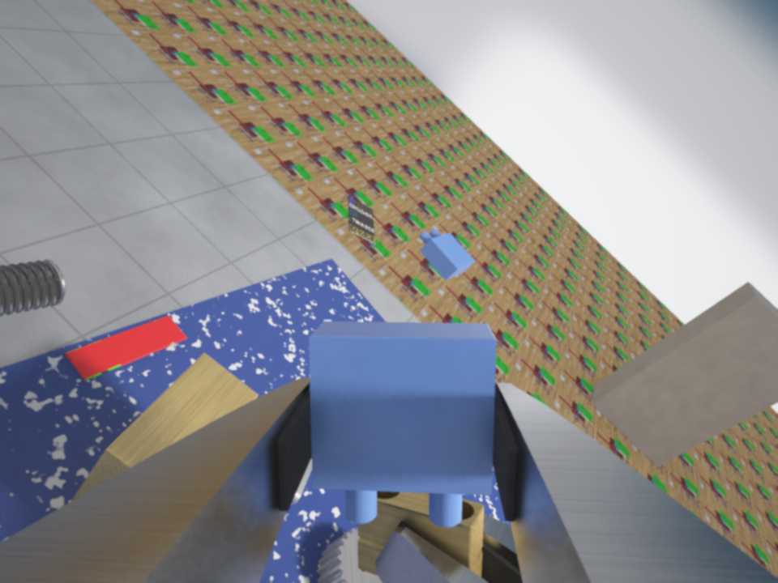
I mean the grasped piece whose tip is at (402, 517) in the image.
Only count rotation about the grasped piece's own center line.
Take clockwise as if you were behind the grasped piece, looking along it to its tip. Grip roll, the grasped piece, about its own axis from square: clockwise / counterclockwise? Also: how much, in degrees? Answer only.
0°
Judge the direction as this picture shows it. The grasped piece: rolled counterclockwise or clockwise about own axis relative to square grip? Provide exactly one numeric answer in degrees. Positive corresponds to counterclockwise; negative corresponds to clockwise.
0
